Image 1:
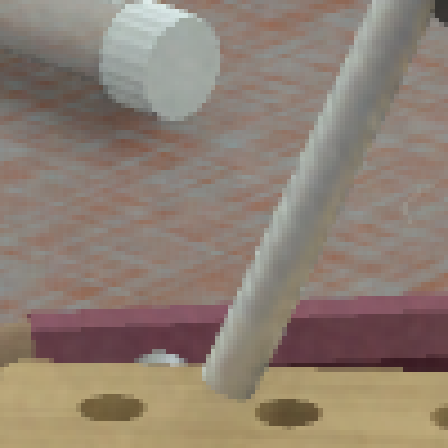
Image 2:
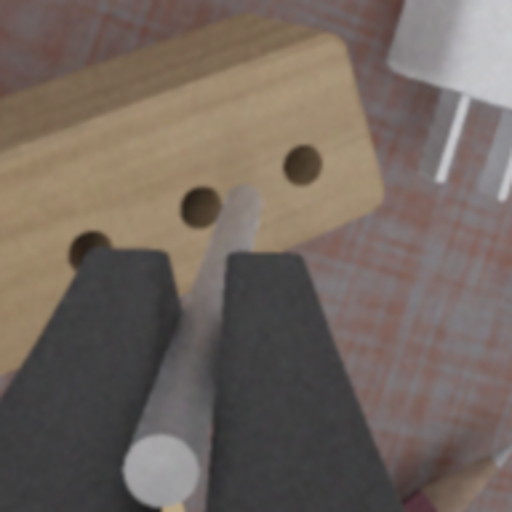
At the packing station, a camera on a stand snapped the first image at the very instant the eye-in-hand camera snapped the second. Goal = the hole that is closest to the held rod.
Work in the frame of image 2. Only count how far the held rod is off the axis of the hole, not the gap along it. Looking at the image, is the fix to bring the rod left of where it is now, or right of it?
The fix is to bring it left.
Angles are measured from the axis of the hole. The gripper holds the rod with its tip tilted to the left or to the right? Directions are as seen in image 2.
The tip is tilted to the right.
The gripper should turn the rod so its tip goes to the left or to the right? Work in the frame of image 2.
So the tip goes to the left.
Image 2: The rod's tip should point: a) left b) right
a
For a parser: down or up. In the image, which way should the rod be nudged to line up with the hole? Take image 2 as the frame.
down
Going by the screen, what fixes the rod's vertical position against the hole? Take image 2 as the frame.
Bring it lower
